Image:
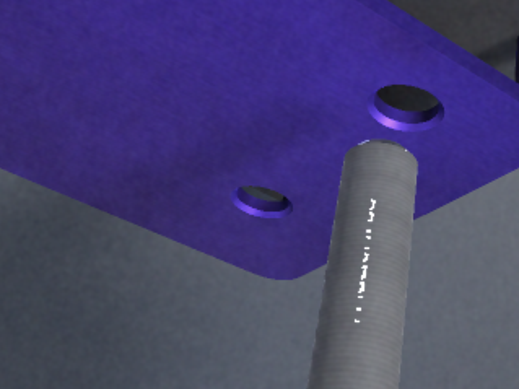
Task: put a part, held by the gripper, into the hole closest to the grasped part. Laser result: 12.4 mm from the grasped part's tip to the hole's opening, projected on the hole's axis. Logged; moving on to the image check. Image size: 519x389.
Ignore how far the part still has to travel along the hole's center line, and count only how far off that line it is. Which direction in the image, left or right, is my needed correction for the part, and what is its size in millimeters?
Right, 2.2 mm
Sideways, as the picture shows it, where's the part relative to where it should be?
Too far left
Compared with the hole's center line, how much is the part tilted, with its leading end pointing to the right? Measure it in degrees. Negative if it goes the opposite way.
-3
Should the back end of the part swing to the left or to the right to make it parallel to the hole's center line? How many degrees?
3° left
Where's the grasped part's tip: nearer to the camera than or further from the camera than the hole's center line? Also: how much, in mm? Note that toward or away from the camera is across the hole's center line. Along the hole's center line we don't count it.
6.5 mm nearer
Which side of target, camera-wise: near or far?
Near.
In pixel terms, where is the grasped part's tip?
(382, 152)
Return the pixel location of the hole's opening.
(405, 108)
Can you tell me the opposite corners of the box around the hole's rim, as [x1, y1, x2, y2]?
[372, 88, 438, 128]
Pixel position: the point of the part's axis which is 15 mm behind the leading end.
(369, 257)
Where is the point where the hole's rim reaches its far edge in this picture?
(401, 127)
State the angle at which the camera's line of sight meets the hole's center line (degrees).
55
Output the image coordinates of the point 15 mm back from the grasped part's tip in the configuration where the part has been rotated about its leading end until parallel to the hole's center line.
(362, 256)
